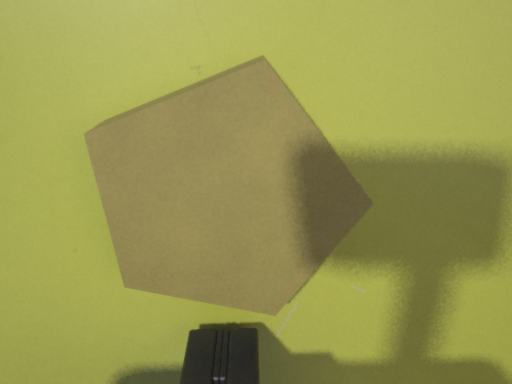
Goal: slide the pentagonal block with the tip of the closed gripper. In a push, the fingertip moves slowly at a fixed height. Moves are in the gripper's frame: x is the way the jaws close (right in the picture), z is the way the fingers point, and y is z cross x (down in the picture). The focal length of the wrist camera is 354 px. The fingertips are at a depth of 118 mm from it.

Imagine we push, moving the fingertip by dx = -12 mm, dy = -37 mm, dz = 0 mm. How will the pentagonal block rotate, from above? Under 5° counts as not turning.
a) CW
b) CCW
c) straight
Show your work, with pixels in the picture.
The push goes from [224, 346] to [176, 255].
In the picture, it goes mostly up.
The center of mass is at [226, 200].
The push's line passes left of the center of mass.
Pushing up, left of the center of mass, turns it clockwise.
Answer: a
